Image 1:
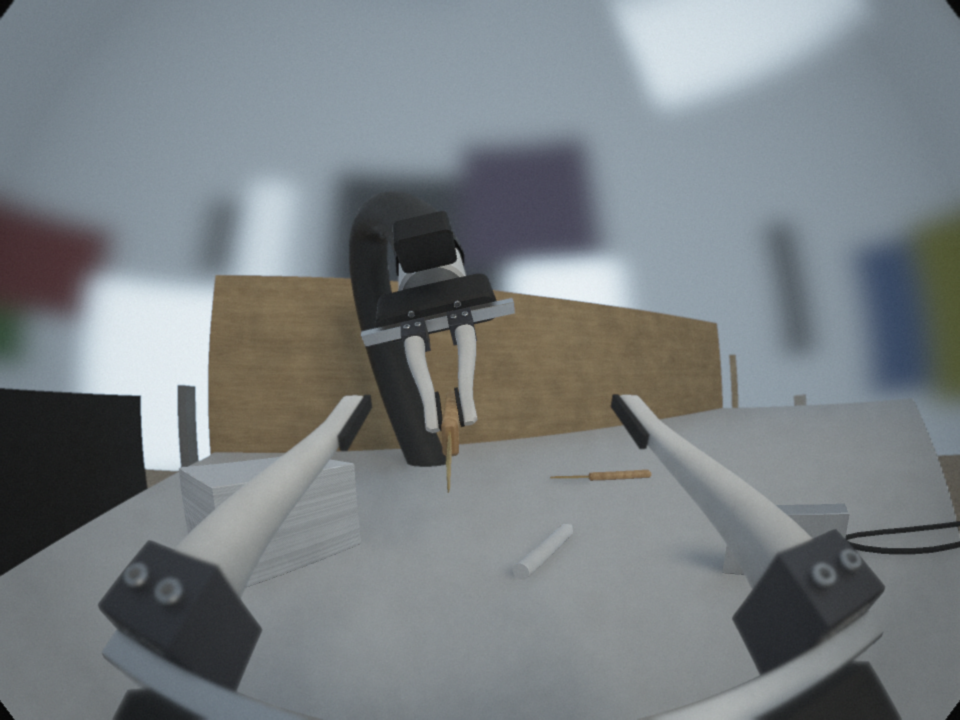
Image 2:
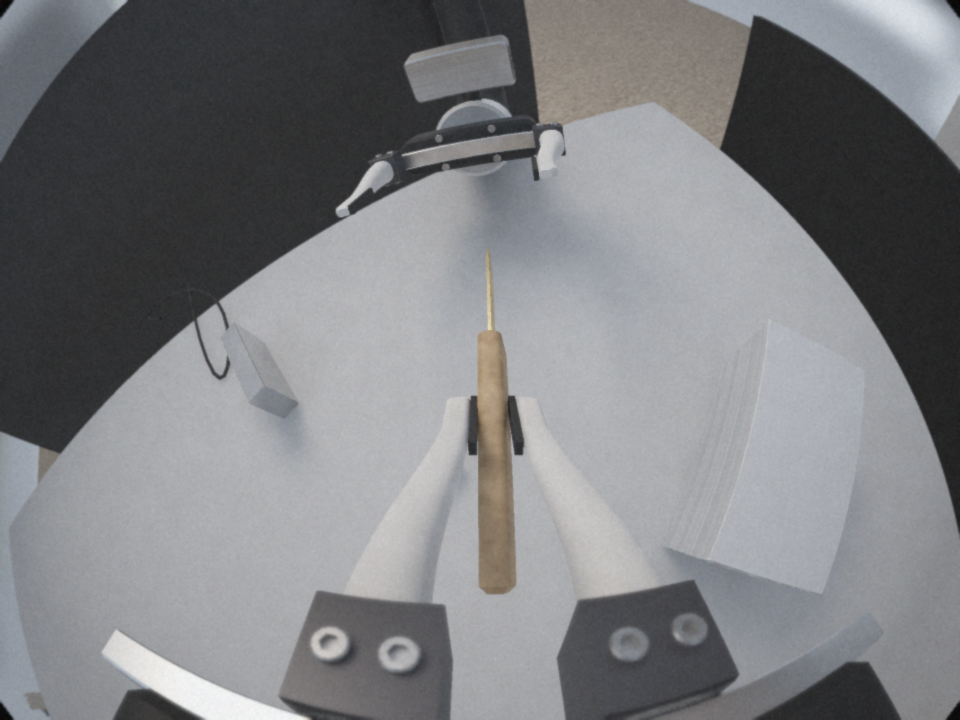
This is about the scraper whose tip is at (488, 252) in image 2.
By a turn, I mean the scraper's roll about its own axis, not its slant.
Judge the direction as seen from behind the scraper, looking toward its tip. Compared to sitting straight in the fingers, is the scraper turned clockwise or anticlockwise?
anticlockwise

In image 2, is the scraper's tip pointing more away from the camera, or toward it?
away

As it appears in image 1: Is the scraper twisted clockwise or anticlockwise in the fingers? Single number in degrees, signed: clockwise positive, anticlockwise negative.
11

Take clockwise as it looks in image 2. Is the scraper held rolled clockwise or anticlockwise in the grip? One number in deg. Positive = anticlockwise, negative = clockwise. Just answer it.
11
